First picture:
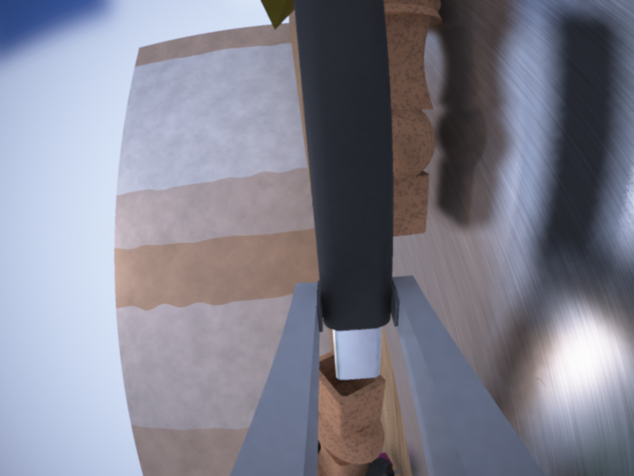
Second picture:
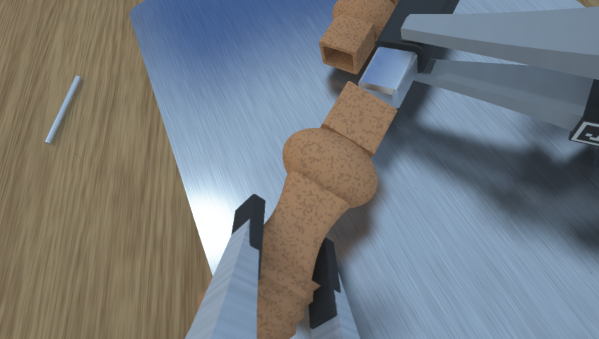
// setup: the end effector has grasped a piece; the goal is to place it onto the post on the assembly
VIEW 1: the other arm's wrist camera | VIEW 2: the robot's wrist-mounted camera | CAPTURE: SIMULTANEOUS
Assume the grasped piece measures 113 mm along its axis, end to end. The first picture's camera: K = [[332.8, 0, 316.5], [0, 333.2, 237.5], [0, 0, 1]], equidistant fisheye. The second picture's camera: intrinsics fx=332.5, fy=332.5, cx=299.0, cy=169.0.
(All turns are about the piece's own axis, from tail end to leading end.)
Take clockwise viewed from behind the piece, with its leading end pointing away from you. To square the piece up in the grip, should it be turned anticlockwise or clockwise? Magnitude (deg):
Clockwise, 25°
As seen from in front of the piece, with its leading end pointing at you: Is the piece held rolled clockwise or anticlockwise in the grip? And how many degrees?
Clockwise, 25°
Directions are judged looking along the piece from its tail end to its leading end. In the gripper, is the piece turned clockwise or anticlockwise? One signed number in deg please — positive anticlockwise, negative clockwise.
25
